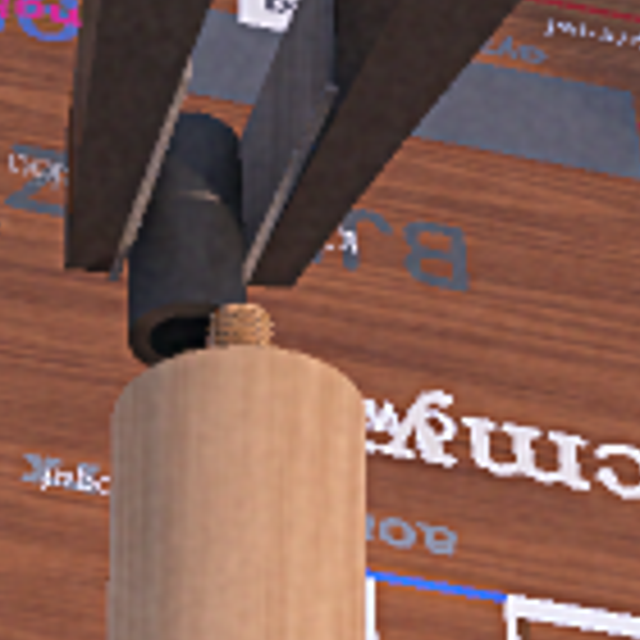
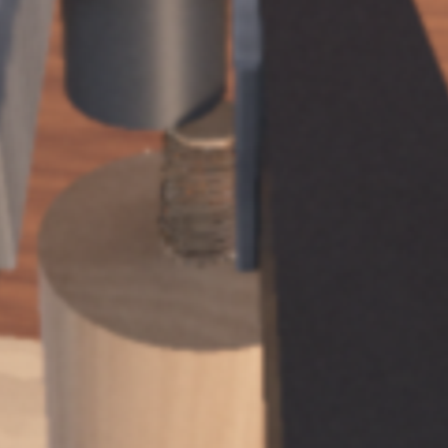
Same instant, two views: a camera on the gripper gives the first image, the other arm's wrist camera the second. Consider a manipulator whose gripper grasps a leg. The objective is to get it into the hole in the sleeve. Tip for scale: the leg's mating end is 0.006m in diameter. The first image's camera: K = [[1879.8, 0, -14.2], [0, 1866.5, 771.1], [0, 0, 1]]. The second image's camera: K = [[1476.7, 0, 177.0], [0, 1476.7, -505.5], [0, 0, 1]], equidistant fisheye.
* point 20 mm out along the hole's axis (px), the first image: (191, 513)
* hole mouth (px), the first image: (187, 338)
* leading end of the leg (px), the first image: (240, 321)
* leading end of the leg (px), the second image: (206, 117)
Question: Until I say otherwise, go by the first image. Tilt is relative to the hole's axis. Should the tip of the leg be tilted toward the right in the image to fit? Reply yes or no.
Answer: no
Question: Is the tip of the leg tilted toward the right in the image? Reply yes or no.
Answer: yes
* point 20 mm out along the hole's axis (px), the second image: (150, 288)
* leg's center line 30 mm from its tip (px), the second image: (189, 408)
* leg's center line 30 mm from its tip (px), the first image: (235, 593)
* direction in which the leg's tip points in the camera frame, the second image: [0.03, -0.98, -0.21]
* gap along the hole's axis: 0.3 mm
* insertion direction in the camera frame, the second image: [-0.01, -0.98, -0.20]
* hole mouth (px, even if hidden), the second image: (146, 83)
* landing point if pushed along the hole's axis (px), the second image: (206, 114)
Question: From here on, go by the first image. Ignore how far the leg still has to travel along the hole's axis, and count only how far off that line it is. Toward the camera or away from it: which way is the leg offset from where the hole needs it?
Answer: Toward
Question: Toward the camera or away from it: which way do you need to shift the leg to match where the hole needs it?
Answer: Away
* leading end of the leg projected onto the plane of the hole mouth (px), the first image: (239, 318)
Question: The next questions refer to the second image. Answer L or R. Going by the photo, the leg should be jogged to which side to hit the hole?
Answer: L
